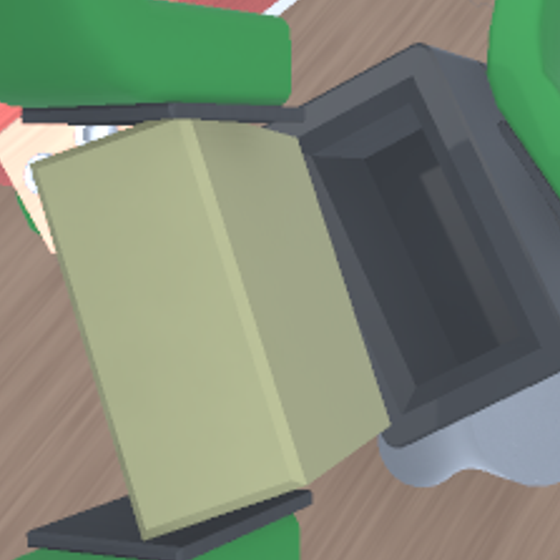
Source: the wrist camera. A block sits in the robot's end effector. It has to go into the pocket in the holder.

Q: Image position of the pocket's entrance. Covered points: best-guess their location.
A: [407, 244]
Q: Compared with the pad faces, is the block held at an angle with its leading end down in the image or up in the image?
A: down
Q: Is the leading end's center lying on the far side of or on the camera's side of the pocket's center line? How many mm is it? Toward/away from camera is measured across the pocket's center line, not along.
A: far side, 3.1 mm
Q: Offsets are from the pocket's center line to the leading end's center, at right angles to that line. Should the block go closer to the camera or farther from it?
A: Closer
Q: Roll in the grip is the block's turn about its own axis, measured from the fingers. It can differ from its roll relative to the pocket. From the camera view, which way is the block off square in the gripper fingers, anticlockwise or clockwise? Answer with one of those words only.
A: anticlockwise
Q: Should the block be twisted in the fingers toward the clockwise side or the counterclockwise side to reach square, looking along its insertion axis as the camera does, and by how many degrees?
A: the clockwise side, 18.0 degrees
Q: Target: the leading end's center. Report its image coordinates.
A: [283, 300]
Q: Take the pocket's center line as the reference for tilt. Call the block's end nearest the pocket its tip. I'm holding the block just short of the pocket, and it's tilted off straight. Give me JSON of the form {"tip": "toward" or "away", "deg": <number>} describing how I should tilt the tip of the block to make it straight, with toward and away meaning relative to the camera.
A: {"tip": "toward", "deg": 9.1}
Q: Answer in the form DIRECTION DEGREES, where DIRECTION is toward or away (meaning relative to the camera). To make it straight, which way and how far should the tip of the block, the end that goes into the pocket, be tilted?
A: toward 9.1
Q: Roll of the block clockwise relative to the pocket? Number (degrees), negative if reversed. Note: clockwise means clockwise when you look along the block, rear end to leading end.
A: 7.0
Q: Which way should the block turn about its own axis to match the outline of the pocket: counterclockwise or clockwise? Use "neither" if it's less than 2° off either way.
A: counterclockwise
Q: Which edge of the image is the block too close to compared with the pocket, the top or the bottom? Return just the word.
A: bottom
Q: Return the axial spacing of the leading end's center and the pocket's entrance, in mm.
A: 25.4 mm
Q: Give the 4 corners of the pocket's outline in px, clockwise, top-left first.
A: [303, 155], [403, 101], [515, 337], [410, 389]
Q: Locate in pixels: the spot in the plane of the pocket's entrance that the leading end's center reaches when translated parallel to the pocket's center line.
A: [383, 282]
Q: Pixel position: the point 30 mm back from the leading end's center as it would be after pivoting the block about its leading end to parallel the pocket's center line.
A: [96, 336]
